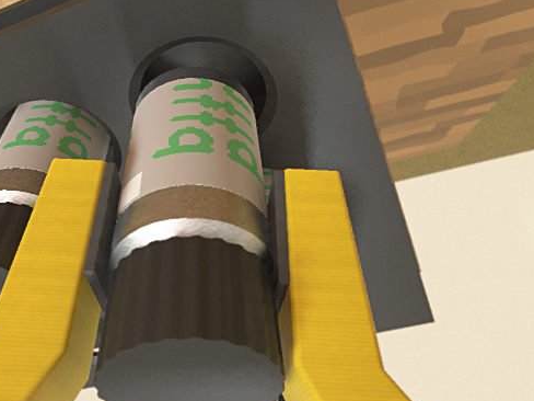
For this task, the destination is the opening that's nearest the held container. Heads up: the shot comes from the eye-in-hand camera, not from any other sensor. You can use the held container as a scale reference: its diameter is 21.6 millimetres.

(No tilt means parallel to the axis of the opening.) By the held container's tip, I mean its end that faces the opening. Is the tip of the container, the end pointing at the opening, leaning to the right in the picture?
No

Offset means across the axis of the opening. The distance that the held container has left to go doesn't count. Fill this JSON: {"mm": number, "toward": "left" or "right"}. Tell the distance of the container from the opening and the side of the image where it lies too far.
{"mm": 1.4, "toward": "left"}

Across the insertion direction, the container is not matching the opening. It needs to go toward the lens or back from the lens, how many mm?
Back from the lens, 1.8 mm.
